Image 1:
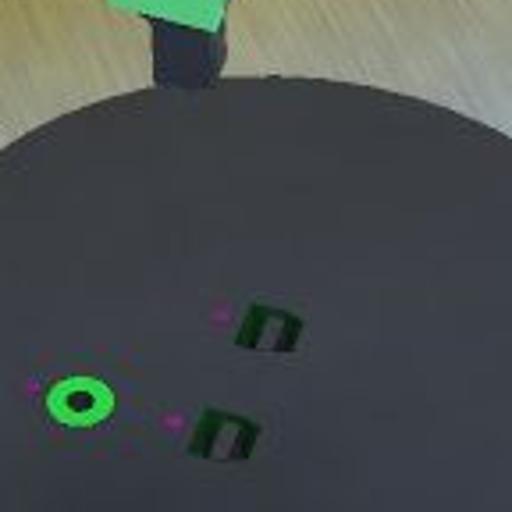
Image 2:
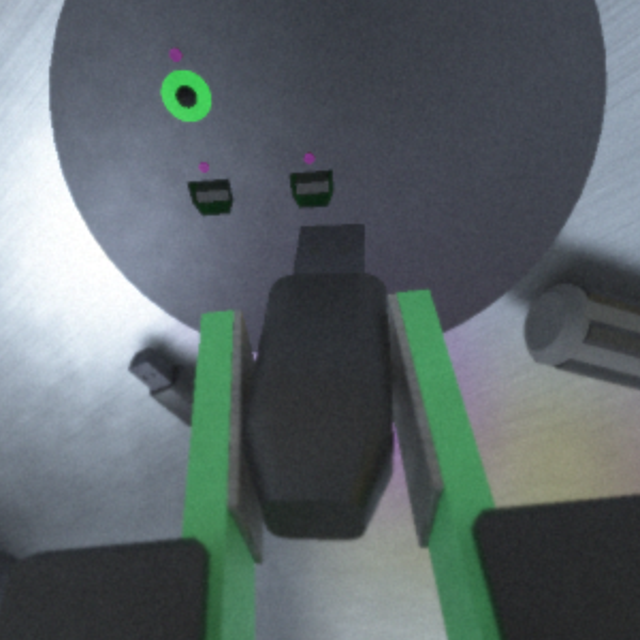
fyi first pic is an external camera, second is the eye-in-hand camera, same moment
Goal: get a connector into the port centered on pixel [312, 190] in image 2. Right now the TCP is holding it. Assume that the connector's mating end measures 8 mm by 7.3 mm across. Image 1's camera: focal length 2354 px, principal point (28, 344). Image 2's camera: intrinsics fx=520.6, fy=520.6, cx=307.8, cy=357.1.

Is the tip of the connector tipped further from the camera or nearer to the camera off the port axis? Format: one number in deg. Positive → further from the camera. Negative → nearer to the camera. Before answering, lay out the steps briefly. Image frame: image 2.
If it were straight, the connector would be seen about 35° from end-on
It's seen about 34° from end-on
Its rear end leans 35 - 34 = 1° nearer to the camera, so its tip points further from the camera
Final answer: 1
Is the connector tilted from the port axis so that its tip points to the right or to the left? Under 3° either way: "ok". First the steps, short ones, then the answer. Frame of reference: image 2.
Tip at (333, 248)
30 mm back along its center line: (319, 438)
If it were straight, that would be at (342, 442)
The difference has a component of 22.4 px to the left
At about 11.04 px/mm, that's 22.4 / 11.04 = 2.0 mm
Its rear end leans asin(2.0 / 30) = 4° that way, so its tip points to the right
Final answer: Right
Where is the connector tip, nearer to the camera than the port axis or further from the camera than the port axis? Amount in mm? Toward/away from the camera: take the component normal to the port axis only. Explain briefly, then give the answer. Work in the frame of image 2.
Image 2: tip at (333, 248), port at (312, 190)
Image 1: tip at (192, 69), port at (270, 330)
Let g be the gap along the axis, d the offset away from image 2's camera, and s the offset to the right in image 2
s ≈ 3.2 mm
In image 2 it looks 7.2 mm out along the axis: 0.49 g + 0.87 d - 0.03 s = 7.2
In image 1 it looks 31.7 mm out along the axis: 0.71 g - 0.22 d + 0.67 s = 31.7
Solving: g = 37.7 mm, d = -12.8 mm
Final answer: 12.8 mm nearer
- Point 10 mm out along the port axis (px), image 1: (272, 275)
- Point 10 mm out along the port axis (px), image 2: (312, 217)
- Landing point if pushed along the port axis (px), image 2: (328, 124)
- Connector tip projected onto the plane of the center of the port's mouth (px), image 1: (189, 289)
